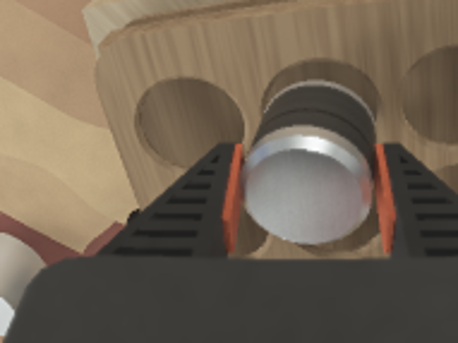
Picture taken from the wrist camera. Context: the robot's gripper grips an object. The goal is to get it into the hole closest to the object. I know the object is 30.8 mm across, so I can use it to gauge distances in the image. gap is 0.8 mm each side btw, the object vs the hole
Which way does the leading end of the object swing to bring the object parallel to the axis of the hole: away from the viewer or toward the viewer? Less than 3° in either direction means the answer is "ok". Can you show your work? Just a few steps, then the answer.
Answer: Leading end at x=319, y=128
30 mm back along its center line: x=304, y=194
If it were straight, that would be at x=316, y=195
The difference has a component of 0.1 px toward the viewer
At about 3.49 px/mm, that's 0.1 / 3.49 = 0.0 mm
Its rear end leans asin(0.0 / 30) = 0° that way
Final answer: ok
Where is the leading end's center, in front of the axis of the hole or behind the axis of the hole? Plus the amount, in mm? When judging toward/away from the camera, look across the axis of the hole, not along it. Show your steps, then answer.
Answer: Leading end at x=319, y=128, hole at x=321, y=113
Gap along the axis ≈ 11.4 mm
Pushed straight in, it lands at x=320, y=108
Its miss has a component of 5.7 px toward the viewer
Scale that way ≈ 3.04 px/mm
Offset = 5.7 / 3.04 = 1.9 mm
Final answer: In front, 1.9 mm
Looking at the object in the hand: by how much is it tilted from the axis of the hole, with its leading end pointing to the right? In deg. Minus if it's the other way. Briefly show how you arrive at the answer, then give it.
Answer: Leading end at x=319, y=128
30 mm back along its center line: x=304, y=194
If it were straight, that would be at x=316, y=195
The difference has a component of 12.2 px to the left
At about 4.38 px/mm, that's 12.2 / 4.38 = 2.8 mm
Its rear end leans asin(2.8 / 30) = 5° that way, so its leading end points to the right
Final answer: 5
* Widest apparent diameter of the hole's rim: 112 px
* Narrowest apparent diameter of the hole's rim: 97 px
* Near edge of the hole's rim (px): x=323, y=62
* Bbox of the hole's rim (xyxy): [265, 62, 377, 160]
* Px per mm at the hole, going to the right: 3.5
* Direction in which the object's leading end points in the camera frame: [0.13, -0.58, 0.81]
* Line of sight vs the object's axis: 31°
